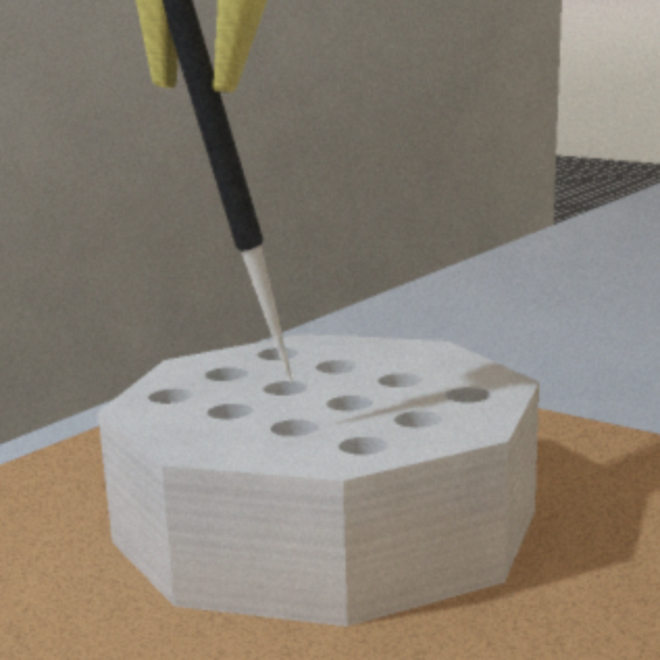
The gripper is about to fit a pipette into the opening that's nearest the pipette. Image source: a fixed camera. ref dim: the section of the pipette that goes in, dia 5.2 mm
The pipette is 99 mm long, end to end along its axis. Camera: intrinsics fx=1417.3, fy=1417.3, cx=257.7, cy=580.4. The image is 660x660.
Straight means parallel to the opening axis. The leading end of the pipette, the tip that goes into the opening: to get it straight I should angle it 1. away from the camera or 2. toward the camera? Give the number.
1

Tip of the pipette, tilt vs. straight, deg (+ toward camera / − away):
3.7°

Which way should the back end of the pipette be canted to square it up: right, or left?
It should be canted right.

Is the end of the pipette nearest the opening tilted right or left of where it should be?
right
